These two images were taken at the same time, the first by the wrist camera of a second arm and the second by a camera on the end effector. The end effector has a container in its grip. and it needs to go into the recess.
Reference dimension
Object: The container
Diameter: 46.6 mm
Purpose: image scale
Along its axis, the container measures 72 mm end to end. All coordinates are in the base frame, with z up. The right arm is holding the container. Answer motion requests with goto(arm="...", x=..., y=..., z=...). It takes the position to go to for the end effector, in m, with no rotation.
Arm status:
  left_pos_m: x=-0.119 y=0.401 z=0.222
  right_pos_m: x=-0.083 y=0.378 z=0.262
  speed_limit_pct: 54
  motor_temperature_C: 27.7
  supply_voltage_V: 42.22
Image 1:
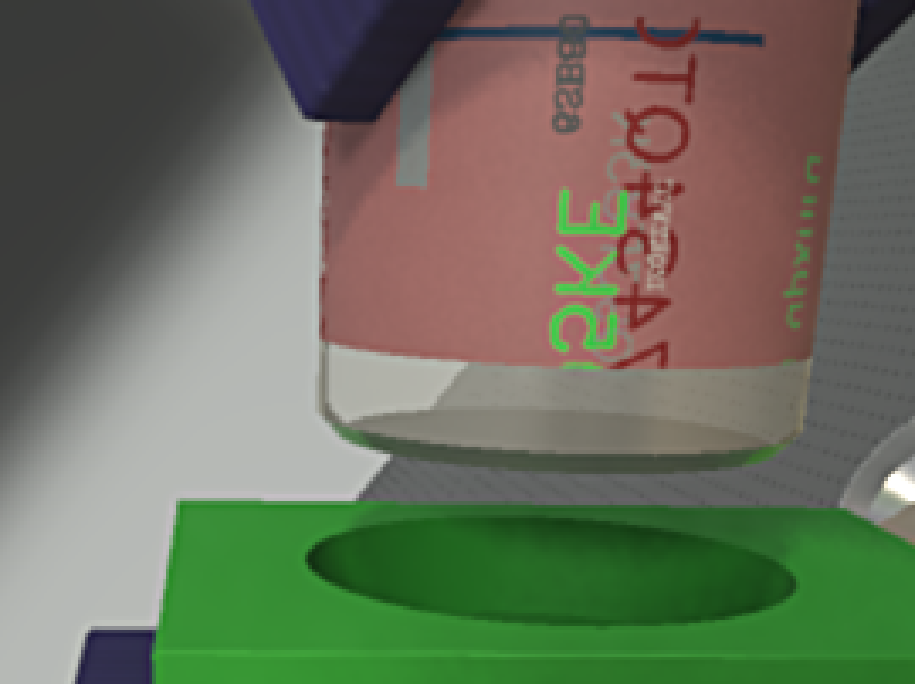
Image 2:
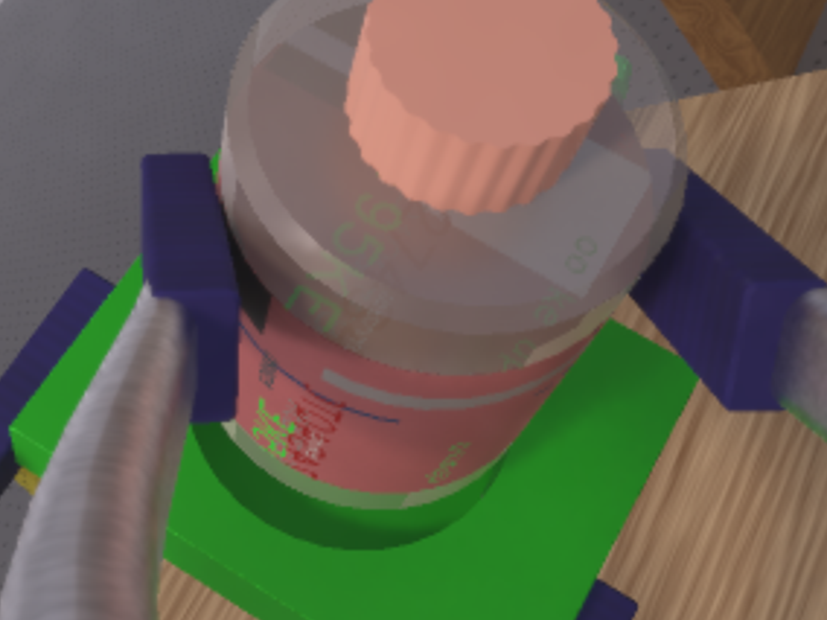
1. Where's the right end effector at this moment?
x=-0.083 y=0.378 z=0.262
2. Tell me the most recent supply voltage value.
42.22 V
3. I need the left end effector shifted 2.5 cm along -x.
goto(arm="left", x=-0.144, y=0.401, z=0.222)
